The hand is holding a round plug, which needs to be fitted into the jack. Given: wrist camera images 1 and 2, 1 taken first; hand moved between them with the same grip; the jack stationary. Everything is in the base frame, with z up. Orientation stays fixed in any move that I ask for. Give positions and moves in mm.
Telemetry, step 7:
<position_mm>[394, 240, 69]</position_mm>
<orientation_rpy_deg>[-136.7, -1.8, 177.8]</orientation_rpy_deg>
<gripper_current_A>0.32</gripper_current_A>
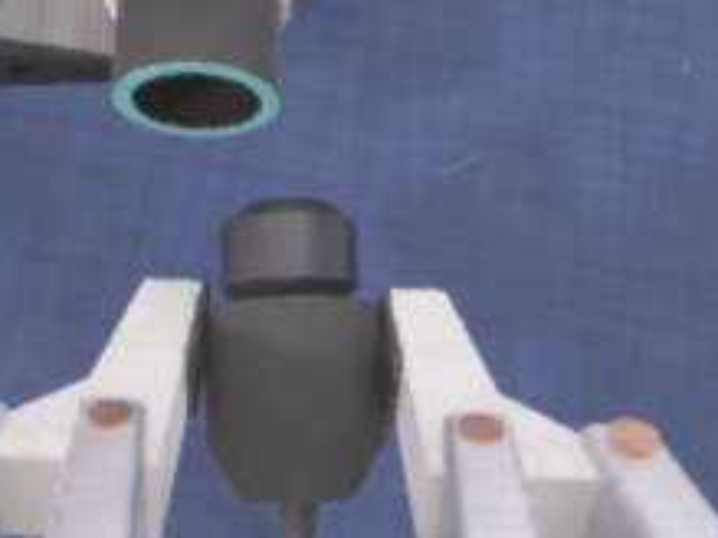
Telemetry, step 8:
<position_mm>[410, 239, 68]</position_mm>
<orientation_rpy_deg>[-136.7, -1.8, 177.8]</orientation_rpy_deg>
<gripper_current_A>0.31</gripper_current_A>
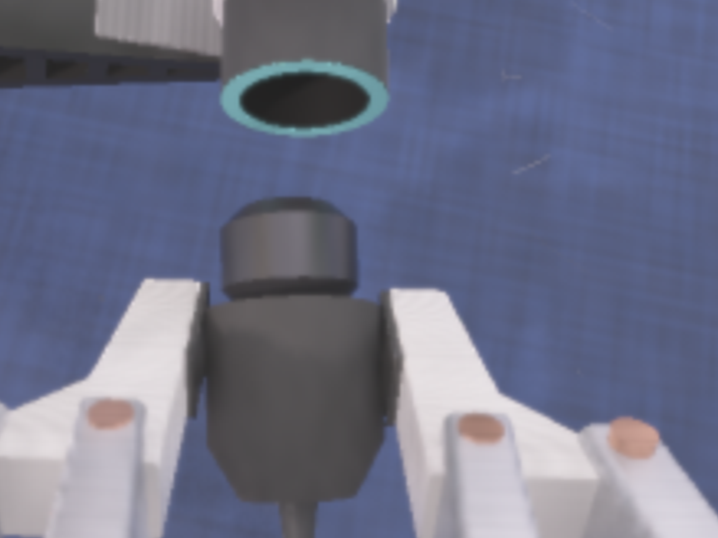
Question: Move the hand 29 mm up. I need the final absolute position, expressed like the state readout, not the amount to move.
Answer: [410, 239, 97]
